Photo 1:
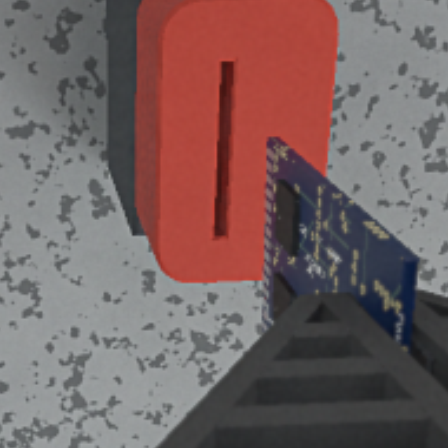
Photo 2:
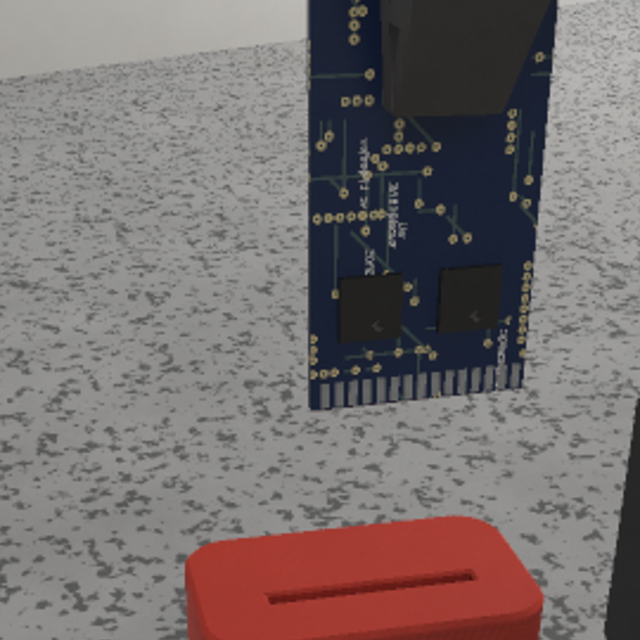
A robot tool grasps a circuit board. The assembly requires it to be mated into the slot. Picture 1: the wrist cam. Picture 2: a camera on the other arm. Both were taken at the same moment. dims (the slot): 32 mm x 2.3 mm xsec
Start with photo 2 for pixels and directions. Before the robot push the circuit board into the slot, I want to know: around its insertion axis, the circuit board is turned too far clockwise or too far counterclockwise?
Too far counterclockwise
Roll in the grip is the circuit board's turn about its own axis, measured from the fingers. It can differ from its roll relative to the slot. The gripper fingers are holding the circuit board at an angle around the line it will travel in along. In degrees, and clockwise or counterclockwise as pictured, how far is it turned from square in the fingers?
2 degrees, counterclockwise
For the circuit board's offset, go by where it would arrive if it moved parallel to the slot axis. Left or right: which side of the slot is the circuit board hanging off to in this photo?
right
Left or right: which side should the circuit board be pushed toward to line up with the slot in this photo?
left
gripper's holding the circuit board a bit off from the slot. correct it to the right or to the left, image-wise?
to the left
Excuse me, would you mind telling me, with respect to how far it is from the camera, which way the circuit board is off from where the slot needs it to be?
Too far from the camera
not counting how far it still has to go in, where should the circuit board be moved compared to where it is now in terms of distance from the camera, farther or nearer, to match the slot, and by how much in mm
nearer, 3 mm
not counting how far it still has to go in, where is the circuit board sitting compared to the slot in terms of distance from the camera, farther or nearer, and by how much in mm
farther, 3 mm
